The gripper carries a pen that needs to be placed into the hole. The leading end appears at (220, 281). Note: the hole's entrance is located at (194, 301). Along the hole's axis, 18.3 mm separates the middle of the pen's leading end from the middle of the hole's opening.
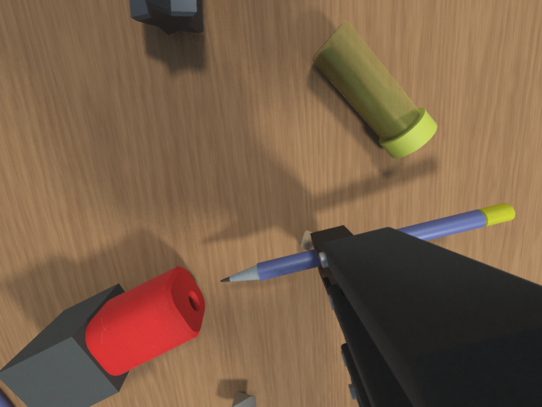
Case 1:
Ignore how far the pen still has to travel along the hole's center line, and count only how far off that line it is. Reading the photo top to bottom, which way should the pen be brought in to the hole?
Toward the bottom

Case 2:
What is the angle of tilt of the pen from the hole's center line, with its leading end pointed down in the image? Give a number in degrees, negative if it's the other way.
-12

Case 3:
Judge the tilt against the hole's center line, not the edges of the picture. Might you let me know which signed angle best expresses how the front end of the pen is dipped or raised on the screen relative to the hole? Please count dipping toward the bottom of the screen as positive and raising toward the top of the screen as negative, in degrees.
-12°

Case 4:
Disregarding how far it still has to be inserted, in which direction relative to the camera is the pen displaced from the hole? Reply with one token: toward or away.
toward

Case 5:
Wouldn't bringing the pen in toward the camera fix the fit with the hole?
No
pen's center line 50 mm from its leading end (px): (314, 258)
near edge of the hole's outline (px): (190, 302)
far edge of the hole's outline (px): (197, 299)
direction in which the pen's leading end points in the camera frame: [-0.97, 0.24, 0.04]
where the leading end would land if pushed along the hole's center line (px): (189, 296)
